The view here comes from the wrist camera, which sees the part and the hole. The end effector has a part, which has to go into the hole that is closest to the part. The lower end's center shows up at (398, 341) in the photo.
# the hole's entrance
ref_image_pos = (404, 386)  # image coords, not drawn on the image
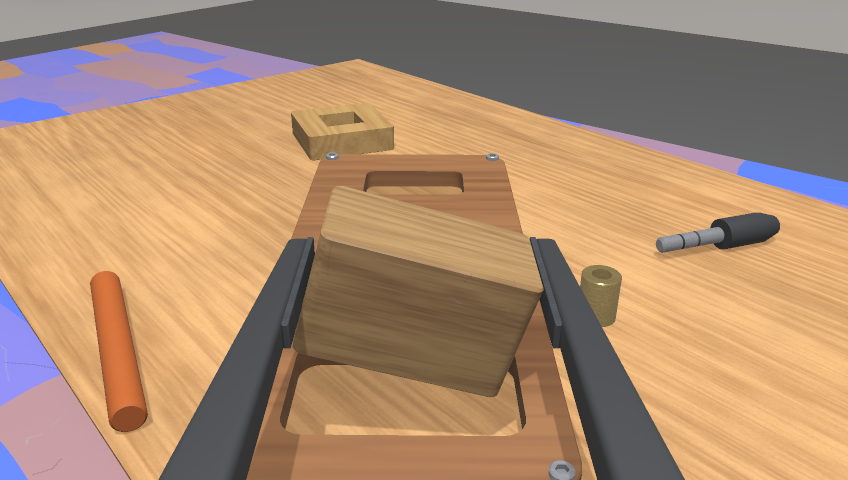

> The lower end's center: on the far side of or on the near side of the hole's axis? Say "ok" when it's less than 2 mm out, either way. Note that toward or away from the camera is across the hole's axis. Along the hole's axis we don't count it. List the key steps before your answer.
Lower end at (398, 341), hole at (404, 386)
Gap along the axis ≈ 7.8 mm
Pushed straight in, it lands at (398, 364)
Its miss has a component of 21.6 px to the far side
Scale that way ≈ 2.33 px/mm
Offset = 21.6 / 2.33 = 9.3 mm
So: far side
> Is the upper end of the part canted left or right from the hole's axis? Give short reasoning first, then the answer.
Lower end at (398, 341)
30 mm back along its center line: (429, 249)
If it were straight, that would be at (396, 245)
The difference has a component of 32.8 px right
At about 3.93 px/mm, that's 32.8 / 3.93 = 8.3 mm
Its upper end leans asin(8.3 / 30) = 16° that way, so its lower end points left
So: right
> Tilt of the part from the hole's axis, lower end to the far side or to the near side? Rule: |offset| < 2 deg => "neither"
neither
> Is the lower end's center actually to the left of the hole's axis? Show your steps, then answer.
Lower end at (398, 341), hole at (404, 386)
Gap along the axis ≈ 7.8 mm
Pushed straight in, it lands at (398, 364)
Its miss has a component of 5.6 px left
Scale that way ≈ 3.66 px/mm
Offset = 5.6 / 3.66 = 1.5 mm
So: yes
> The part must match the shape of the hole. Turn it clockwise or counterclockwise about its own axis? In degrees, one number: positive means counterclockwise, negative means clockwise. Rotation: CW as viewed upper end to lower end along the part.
-1
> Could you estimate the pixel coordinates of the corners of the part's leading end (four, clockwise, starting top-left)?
(308, 289), (487, 333), (496, 399), (292, 352)
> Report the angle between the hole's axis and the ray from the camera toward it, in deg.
50
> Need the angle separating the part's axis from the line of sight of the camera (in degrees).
55
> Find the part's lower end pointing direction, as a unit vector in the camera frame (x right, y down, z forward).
[-0.28, 0.85, 0.45]
